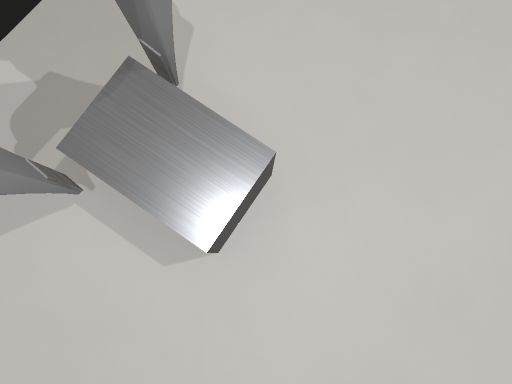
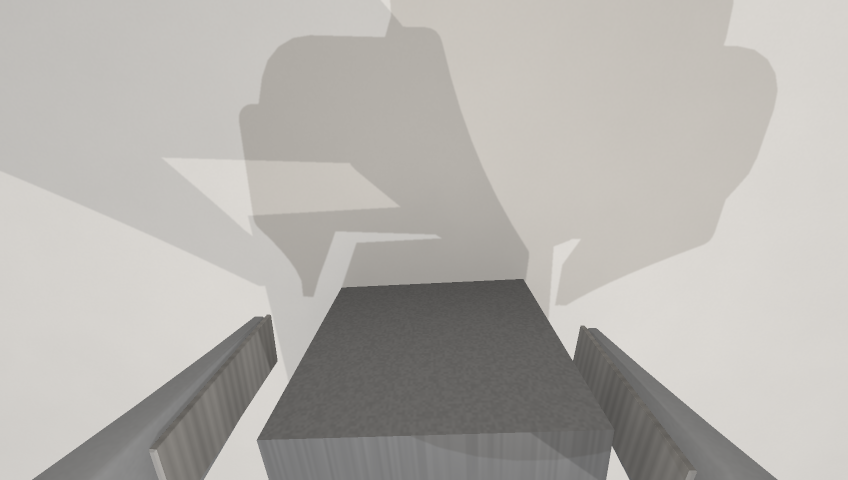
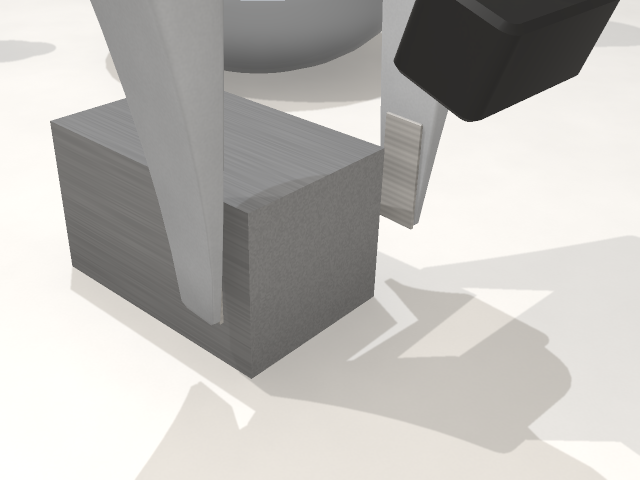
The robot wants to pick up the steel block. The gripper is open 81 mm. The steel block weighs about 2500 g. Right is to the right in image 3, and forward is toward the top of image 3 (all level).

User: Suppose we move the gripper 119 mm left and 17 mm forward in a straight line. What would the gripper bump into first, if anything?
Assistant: The steel block
